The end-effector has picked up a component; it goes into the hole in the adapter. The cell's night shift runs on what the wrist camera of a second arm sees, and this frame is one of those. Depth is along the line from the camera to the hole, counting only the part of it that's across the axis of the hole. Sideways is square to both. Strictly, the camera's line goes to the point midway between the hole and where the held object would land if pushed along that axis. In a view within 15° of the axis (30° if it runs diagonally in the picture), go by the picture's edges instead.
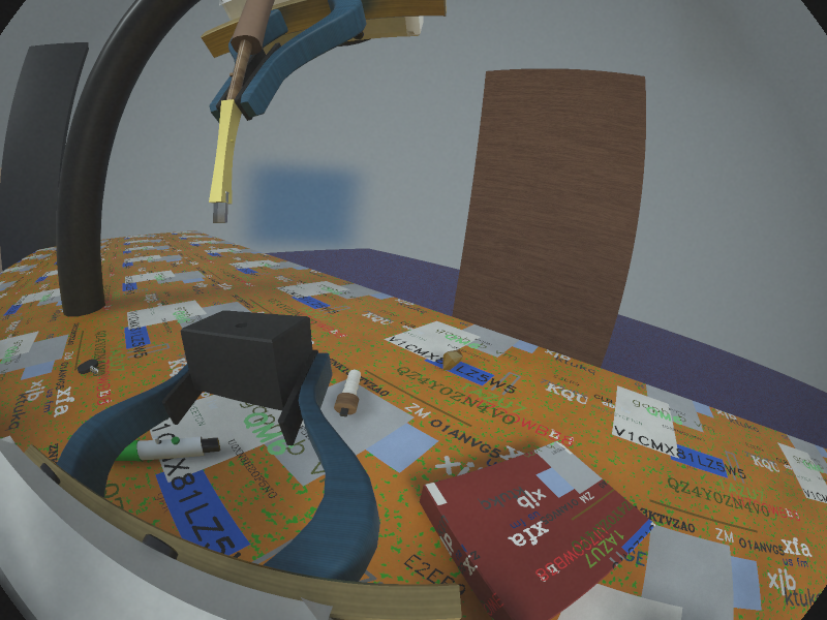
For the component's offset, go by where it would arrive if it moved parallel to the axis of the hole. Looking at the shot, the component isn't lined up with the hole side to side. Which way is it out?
Left
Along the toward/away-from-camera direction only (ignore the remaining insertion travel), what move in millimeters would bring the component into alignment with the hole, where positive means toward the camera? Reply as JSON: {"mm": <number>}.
{"mm": 4}
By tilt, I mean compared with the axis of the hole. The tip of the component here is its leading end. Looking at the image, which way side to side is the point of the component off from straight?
Left
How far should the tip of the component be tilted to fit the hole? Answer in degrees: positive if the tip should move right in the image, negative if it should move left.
+3°
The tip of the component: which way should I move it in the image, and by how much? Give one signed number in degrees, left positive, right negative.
-3°
